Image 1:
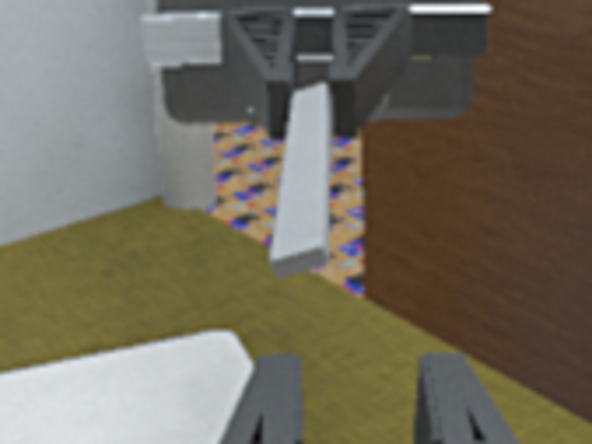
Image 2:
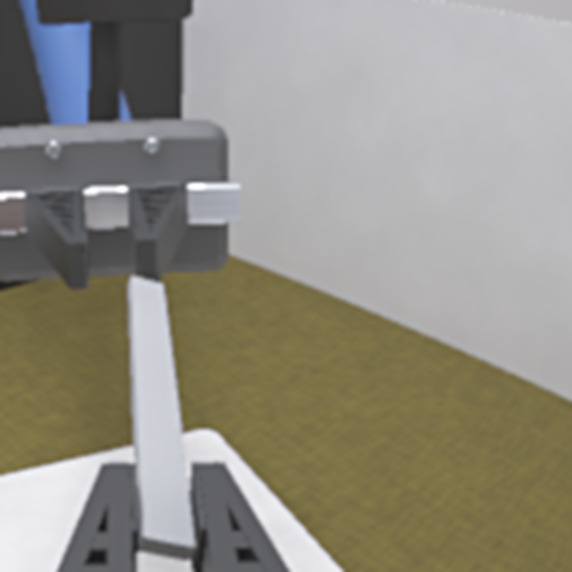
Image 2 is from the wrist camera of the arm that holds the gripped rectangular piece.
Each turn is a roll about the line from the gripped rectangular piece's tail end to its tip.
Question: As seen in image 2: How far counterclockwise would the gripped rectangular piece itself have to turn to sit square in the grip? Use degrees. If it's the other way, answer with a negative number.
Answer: +17

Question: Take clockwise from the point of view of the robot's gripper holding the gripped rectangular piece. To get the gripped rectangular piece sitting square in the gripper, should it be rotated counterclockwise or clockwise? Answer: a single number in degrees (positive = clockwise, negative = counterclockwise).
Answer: -17
